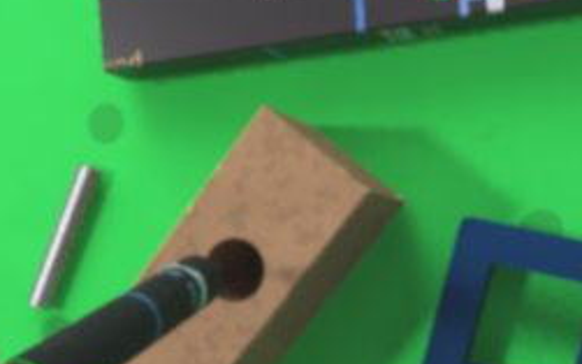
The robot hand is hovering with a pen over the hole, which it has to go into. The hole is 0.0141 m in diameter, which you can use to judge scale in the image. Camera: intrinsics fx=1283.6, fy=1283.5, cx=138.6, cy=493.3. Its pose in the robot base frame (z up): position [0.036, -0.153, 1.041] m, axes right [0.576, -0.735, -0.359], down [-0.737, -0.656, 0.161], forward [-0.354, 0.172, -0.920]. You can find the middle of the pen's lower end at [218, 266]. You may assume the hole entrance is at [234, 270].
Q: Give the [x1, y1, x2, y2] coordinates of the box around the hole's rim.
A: [203, 237, 264, 302]

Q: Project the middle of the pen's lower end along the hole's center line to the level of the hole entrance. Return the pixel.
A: [238, 266]

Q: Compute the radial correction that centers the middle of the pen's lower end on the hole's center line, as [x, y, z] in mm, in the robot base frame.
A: [-1.2, 0.4, 0.0]

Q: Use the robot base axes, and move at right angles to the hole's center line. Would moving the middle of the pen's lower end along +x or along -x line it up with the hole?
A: -x

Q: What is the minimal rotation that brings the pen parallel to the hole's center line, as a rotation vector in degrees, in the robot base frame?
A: [-7, 8, 0]

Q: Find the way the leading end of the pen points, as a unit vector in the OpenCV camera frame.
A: [0.35, -0.35, 0.87]

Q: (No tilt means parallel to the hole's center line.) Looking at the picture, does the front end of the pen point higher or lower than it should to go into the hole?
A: higher

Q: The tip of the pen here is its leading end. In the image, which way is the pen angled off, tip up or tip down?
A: Tip up

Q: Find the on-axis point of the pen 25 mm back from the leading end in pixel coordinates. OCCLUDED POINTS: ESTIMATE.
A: [180, 291]

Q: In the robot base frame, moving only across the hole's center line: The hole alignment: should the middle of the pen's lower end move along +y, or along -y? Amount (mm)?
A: 0 mm

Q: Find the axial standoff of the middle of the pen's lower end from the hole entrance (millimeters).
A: 15
